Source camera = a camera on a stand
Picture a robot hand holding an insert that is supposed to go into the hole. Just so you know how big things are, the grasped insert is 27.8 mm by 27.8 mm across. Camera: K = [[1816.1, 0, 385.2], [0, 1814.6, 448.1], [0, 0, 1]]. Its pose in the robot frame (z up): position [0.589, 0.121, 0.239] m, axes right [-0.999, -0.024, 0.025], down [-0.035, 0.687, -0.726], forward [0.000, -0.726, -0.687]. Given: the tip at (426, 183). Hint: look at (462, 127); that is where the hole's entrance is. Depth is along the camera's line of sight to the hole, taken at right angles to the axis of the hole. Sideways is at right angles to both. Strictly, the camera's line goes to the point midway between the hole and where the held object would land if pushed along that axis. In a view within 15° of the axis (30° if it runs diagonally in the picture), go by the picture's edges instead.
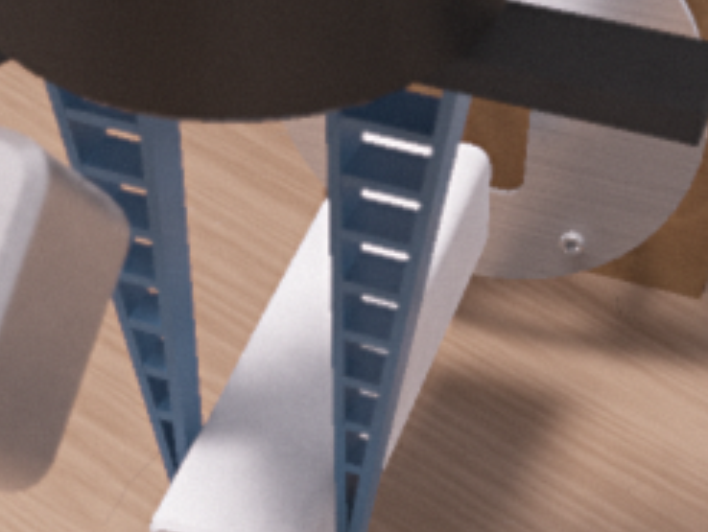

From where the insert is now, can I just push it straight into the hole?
Not yet. Swing the insert's rear end 4.2 deg left and 6.0 deg toward the camera, pivoting on its tip. Then guide it straight in.
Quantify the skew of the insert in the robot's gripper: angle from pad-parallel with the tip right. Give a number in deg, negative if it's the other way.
-1.5
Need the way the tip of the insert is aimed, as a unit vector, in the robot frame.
[-0.30, -0.94, 0.12]
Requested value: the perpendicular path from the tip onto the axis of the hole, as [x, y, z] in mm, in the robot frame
[0.0, 0.0, -0.1]
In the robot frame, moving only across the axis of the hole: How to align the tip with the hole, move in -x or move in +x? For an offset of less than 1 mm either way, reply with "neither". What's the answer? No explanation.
neither
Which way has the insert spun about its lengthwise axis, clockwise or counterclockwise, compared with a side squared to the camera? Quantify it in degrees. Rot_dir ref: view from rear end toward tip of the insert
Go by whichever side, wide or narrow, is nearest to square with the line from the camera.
19.4 deg counterclockwise
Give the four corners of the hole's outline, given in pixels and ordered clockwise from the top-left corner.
(400, 54), (533, 83), (522, 199), (396, 169)
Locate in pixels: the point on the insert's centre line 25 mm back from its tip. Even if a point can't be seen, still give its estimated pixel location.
(387, 264)
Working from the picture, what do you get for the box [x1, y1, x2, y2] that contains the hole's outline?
[396, 54, 533, 199]
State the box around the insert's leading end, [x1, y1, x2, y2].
[367, 124, 486, 241]
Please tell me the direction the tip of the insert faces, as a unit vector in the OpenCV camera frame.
[0.33, -0.73, 0.60]
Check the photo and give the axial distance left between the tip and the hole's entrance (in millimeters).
22.7
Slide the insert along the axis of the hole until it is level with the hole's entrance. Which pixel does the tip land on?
(462, 127)
